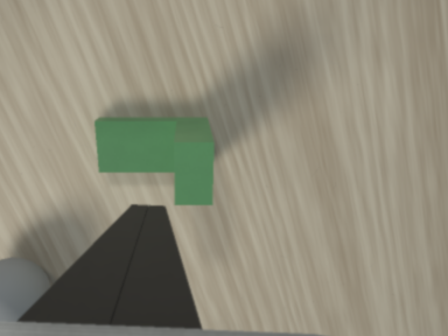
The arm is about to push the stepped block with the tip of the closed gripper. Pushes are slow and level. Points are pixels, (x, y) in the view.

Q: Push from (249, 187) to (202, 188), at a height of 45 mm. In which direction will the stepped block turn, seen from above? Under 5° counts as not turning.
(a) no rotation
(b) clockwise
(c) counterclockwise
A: b
